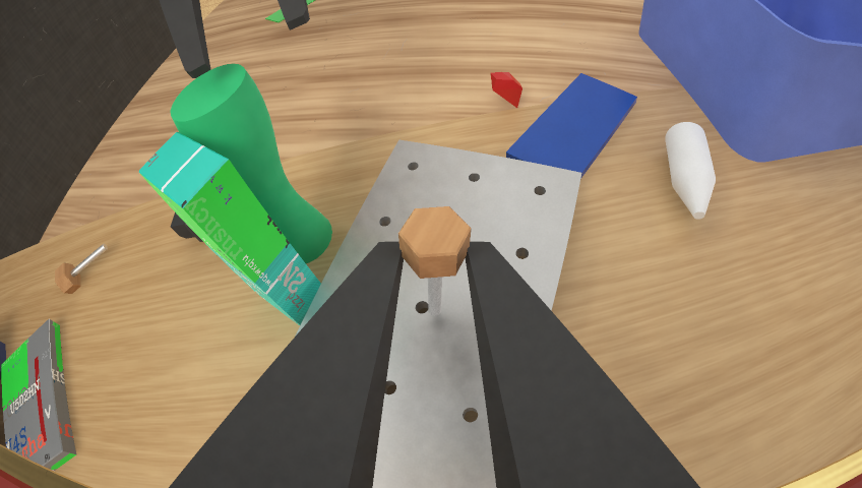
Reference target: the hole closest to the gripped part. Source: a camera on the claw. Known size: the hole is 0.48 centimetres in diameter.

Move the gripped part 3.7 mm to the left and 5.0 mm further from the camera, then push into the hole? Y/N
No. Swing the gripped part's upper end 9.4 deg to the left and 2.8 deg nearer to the camera, pivoting on its tip. Then make that move, and slide it straight in.
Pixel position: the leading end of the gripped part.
(434,310)
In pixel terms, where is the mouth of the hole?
(422,307)
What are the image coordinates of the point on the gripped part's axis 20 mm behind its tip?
(434,276)
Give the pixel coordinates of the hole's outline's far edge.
(419,301)
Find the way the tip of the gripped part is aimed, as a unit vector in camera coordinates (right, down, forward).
[0.00, 0.62, 0.79]
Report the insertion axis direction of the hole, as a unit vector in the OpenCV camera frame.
[0.14, 0.53, 0.84]
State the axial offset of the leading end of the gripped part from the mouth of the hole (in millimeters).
4.9
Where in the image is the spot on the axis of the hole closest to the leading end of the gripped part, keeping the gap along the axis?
(419,301)
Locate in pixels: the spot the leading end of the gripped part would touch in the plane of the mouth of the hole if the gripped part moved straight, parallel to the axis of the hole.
(436,315)
